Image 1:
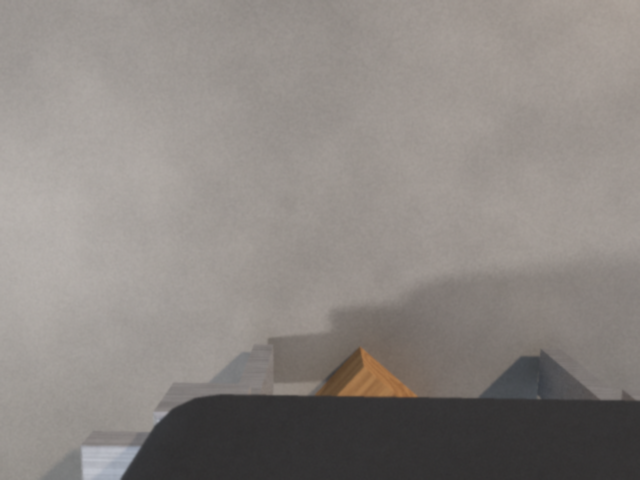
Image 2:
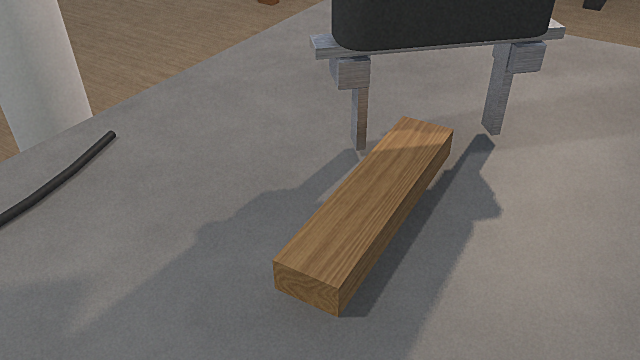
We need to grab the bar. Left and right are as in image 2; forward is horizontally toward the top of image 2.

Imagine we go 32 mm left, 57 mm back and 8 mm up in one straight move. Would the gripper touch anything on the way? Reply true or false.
false
